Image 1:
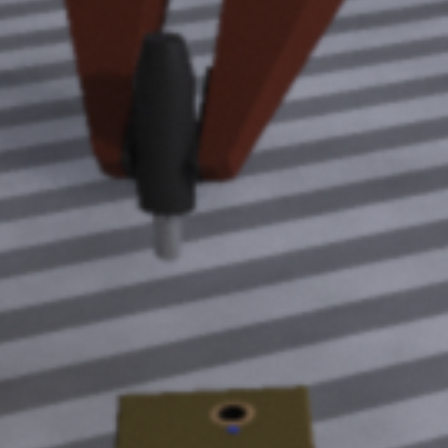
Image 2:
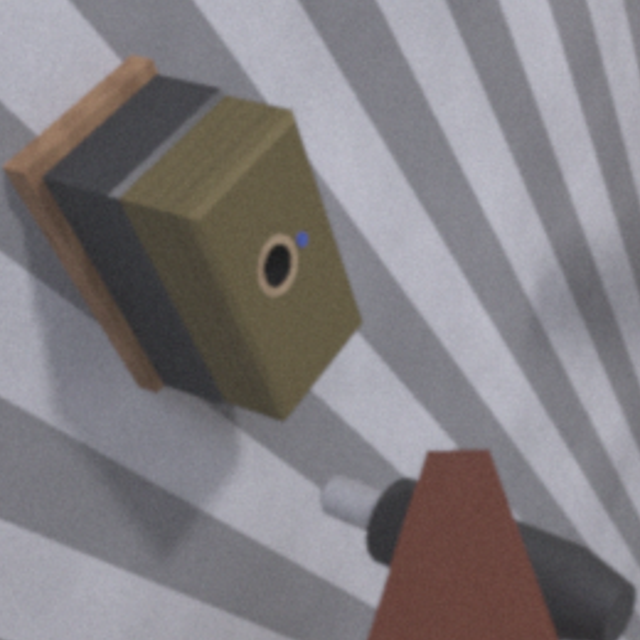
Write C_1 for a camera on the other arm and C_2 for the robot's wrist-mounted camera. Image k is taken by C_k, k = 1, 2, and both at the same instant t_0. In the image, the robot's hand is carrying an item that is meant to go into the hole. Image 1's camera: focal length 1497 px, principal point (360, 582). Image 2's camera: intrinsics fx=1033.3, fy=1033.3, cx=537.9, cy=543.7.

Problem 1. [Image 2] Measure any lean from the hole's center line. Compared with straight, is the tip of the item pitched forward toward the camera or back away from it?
The tip is pitched back away from the camera.
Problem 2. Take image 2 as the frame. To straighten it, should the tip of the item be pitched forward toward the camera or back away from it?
The tip should be pitched forward toward the camera.
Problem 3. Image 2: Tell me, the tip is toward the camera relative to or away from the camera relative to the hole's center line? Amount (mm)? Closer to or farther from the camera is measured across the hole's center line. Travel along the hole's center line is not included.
toward, 5 mm
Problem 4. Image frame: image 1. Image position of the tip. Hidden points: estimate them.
(168, 257)
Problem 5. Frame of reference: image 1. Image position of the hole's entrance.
(232, 413)
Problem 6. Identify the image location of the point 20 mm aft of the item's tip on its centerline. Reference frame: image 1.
(166, 161)
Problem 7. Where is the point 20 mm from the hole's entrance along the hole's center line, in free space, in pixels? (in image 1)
(226, 325)
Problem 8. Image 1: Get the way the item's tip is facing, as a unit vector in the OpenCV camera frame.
[-0.06, 0.82, 0.58]
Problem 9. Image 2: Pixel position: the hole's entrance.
(277, 265)
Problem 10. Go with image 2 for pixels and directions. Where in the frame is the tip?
(330, 493)
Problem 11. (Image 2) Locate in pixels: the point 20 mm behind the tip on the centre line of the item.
(453, 545)
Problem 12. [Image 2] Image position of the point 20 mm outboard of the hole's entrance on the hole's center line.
(397, 299)
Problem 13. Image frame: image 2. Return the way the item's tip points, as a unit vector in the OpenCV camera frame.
[-0.84, -0.34, 0.42]
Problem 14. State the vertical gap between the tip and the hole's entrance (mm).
22 mm
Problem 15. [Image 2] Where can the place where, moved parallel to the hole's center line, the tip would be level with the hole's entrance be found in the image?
(200, 445)
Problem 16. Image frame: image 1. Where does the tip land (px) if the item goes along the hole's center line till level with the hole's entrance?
(176, 350)
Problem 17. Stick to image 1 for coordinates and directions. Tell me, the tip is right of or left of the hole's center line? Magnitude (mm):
left, 10 mm
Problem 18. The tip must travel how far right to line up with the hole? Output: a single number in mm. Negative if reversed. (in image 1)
+10
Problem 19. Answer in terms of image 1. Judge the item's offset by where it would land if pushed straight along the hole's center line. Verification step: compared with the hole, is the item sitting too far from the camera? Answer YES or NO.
YES
